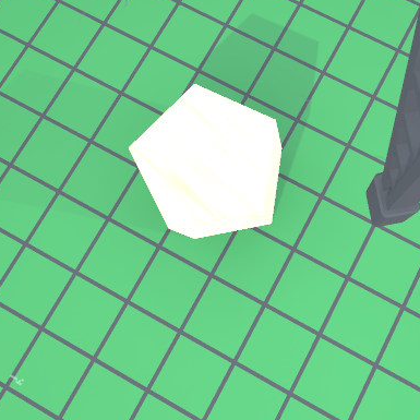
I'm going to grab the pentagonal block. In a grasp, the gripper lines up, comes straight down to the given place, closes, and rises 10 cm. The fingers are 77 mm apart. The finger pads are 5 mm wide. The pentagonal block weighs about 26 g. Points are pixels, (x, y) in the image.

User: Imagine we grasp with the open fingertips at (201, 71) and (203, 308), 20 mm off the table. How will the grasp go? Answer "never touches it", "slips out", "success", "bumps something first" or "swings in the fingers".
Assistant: success
